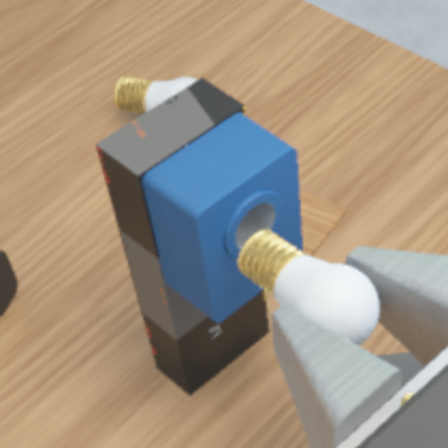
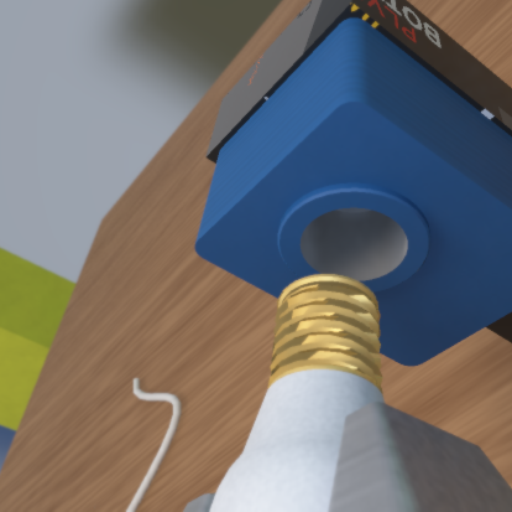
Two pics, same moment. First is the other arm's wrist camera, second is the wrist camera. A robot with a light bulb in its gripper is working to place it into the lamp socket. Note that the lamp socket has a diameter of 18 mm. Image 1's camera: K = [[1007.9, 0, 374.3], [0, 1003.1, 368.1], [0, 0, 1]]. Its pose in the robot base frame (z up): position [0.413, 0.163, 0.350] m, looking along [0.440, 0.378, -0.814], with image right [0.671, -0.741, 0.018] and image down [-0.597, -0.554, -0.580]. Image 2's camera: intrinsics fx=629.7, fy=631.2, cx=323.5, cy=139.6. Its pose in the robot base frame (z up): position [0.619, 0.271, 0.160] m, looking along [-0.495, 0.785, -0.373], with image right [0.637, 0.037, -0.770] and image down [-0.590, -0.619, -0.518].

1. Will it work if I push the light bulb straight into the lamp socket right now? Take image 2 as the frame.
Not yet. Move the light bulb 4 mm right and 6 mm closer to the camera. Then push it straight in.
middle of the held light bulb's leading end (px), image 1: (255, 251)
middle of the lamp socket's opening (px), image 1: (255, 226)
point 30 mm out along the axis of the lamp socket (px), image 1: (321, 273)
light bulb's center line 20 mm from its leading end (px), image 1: (300, 283)
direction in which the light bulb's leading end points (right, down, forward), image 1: [-0.74, -0.55, 0.38]
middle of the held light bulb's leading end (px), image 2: (328, 304)
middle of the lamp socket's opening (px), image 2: (353, 246)
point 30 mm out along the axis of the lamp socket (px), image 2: (353, 420)
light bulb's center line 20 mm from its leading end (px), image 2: (323, 423)
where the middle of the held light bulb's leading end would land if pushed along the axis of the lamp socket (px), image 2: (329, 269)
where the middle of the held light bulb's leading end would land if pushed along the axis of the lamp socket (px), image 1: (239, 239)
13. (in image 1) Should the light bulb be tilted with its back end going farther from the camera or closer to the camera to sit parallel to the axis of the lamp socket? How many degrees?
0°
